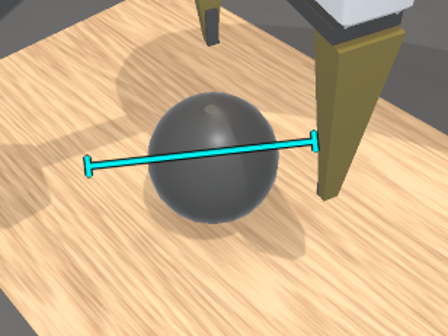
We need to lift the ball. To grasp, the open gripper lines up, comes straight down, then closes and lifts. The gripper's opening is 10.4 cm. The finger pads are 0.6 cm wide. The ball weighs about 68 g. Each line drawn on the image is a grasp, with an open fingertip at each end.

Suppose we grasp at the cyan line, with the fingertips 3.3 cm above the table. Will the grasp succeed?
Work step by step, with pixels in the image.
Open fingertips: (88, 166) and (314, 141)
Way in: clear.
The fingers overlap it by 2.7 cm from their tips.
Width at the pads: 5.8 cm
Once gripped, the pads press on it about 10° from head-on.
Weight: about 68 g
Center of mass: (213, 157), 0.1 cm horizontally from the middle of where it's gripped
The pads can hold that.
Answer: Yes.
